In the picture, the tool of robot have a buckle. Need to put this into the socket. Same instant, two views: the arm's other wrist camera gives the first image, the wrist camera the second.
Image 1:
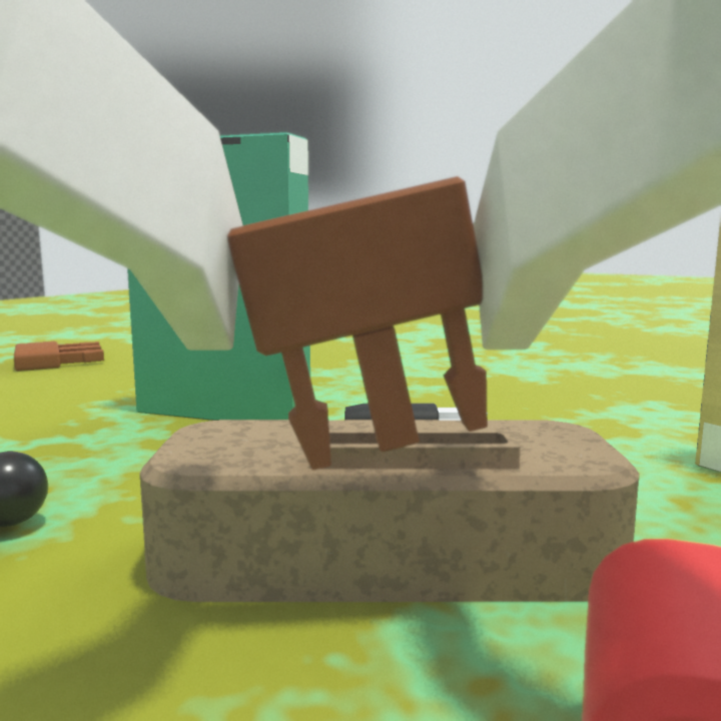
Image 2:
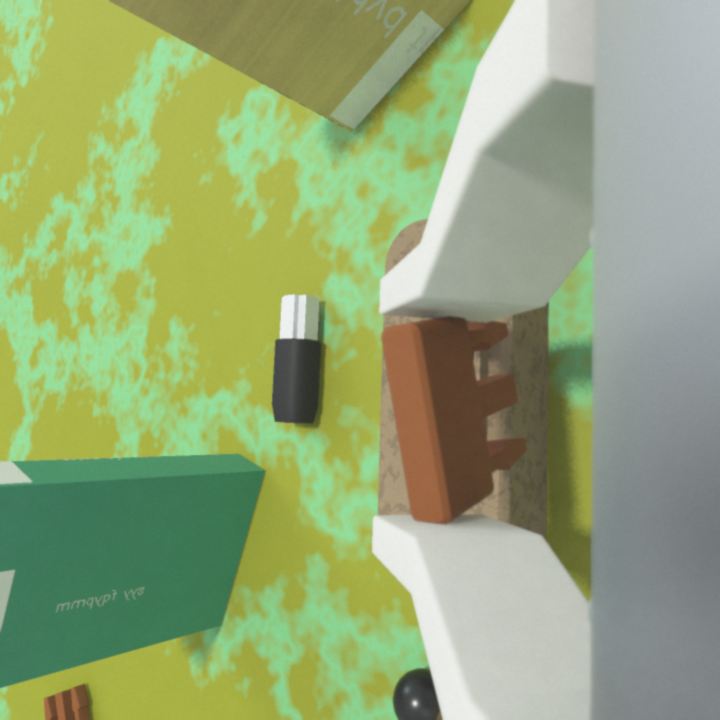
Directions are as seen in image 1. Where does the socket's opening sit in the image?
(414, 438)
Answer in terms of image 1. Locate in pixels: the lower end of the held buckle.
(398, 443)
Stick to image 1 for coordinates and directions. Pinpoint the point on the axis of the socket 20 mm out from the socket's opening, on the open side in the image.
(415, 333)
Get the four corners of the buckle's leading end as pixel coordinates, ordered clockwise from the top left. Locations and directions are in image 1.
(311, 458), (479, 417), (488, 427), (311, 470)
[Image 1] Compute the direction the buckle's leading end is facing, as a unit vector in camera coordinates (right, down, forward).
[0.22, 0.95, 0.23]
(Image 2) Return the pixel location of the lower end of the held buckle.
(505, 388)
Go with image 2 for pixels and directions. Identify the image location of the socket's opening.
(460, 373)
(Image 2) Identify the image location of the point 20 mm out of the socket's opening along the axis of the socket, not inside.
(414, 367)
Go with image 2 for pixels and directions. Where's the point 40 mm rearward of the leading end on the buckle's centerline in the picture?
(414, 426)
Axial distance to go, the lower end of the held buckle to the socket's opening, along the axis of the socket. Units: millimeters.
3.5 mm
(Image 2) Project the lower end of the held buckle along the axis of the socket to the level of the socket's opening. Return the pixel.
(512, 389)
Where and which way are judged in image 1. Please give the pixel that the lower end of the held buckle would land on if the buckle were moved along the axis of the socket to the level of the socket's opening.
(397, 463)
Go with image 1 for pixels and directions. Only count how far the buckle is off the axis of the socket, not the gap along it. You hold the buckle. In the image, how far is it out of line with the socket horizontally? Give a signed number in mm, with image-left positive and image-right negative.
+2.8 mm
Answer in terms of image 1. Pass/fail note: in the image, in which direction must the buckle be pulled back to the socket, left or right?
Right
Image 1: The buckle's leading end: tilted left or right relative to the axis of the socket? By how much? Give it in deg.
Right, 12.5°
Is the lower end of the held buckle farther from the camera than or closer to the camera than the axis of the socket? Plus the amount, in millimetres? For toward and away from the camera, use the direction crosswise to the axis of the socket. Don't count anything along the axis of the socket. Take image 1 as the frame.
Closer, 14.3 mm
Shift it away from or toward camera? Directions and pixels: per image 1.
Away
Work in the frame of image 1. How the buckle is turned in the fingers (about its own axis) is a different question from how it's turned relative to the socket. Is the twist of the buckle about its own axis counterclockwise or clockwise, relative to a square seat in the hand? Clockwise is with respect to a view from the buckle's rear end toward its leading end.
Counterclockwise
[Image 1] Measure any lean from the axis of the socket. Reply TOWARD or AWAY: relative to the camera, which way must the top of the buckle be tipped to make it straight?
AWAY
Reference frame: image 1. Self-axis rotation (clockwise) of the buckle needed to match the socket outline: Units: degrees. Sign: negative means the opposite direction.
+4.8
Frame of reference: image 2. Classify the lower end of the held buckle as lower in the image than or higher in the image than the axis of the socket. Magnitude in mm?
Lower, 2.3 mm
